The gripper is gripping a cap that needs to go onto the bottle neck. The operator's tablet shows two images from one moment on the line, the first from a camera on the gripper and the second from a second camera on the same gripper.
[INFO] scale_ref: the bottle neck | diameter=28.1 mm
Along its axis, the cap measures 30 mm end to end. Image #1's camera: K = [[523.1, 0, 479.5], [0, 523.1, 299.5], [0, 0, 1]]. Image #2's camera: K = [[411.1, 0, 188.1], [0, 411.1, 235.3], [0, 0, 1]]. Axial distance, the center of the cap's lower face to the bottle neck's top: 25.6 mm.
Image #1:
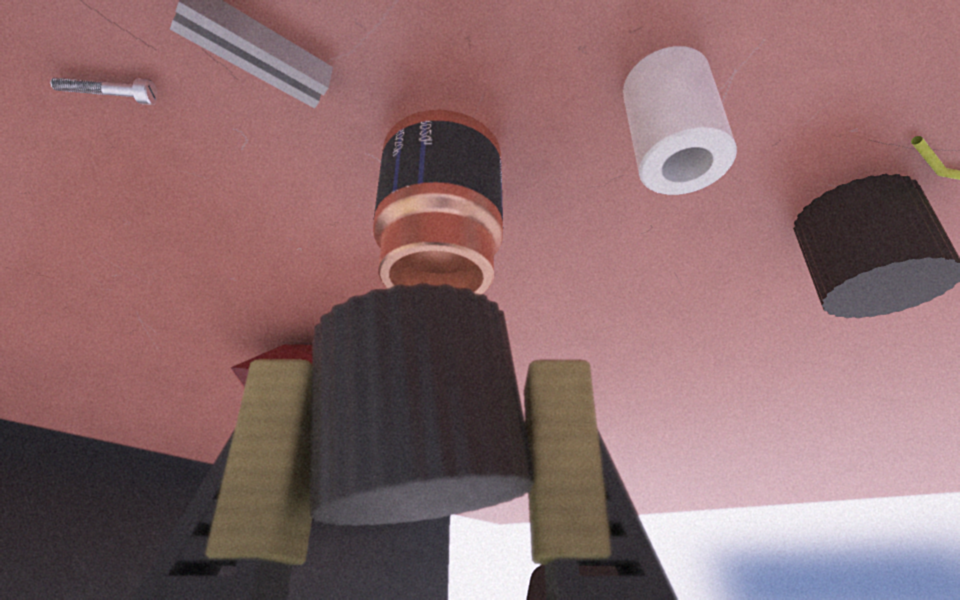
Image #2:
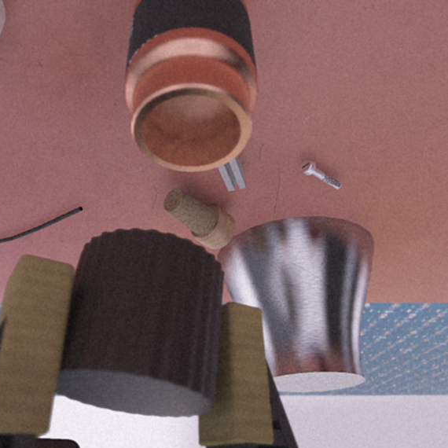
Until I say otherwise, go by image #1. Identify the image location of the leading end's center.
(412, 334)
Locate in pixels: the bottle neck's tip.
(436, 277)
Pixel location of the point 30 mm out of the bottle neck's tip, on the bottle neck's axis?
(430, 396)
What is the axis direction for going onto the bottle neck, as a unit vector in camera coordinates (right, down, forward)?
[0.00, -0.87, 0.49]
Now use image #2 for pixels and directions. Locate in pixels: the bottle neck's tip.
(191, 134)
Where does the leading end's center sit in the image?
(152, 270)
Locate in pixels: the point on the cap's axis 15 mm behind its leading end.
(141, 328)
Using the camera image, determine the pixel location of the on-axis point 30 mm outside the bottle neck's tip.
(192, 247)
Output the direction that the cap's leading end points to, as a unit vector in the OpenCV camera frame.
[0.12, -0.82, 0.56]
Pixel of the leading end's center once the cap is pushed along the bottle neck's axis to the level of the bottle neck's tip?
(156, 185)
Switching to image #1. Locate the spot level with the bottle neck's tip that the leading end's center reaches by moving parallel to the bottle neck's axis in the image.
(420, 222)
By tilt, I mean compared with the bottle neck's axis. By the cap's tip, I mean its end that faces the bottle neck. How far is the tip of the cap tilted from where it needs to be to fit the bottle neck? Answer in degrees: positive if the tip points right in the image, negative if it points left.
-8°
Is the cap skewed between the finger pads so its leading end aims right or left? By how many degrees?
8 degrees left
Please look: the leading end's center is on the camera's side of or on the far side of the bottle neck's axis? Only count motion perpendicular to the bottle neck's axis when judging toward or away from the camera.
camera's side
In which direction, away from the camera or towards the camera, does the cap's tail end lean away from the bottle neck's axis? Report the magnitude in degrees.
1 degree towards
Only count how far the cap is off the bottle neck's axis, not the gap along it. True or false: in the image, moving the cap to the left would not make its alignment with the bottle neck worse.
False
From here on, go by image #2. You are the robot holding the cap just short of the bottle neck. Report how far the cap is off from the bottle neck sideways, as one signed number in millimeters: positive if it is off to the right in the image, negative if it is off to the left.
-8.5 mm
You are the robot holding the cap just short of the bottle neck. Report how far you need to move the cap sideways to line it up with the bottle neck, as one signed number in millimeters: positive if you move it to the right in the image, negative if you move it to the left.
+8.5 mm
